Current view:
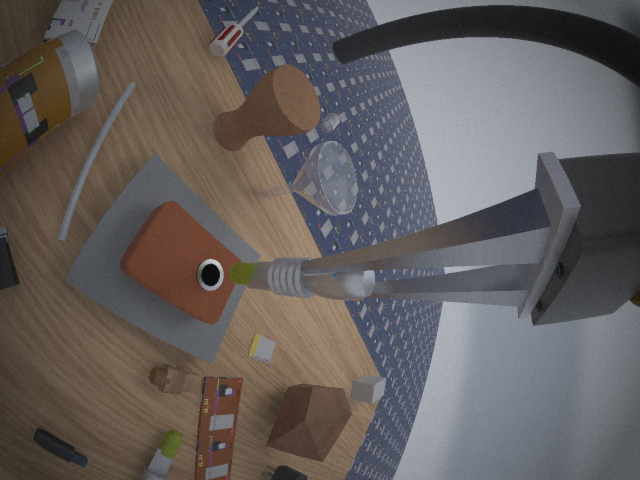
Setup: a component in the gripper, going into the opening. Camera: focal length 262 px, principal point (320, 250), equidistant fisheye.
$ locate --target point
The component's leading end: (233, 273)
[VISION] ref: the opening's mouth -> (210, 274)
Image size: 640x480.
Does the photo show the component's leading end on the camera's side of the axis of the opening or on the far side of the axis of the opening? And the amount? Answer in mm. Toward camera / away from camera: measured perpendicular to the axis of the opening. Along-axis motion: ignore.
11.8 mm to the far side

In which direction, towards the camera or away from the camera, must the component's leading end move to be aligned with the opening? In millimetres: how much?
11.8 mm towards

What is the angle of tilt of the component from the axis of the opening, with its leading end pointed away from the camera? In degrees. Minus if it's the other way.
-1

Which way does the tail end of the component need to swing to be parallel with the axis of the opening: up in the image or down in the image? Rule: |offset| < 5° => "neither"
neither

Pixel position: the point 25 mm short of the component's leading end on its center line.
(259, 274)

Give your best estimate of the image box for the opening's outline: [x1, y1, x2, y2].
[201, 264, 219, 285]

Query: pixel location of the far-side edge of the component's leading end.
(239, 273)

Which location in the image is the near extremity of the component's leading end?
(228, 272)

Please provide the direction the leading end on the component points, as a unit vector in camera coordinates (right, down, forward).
[-0.83, 0.02, 0.55]

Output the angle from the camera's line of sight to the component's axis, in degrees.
38

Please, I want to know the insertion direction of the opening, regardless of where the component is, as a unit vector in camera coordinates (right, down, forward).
[-0.82, 0.04, 0.57]

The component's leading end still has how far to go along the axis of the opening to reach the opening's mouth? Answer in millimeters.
10.0 mm

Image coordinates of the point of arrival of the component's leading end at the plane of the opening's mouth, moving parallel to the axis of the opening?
(225, 272)
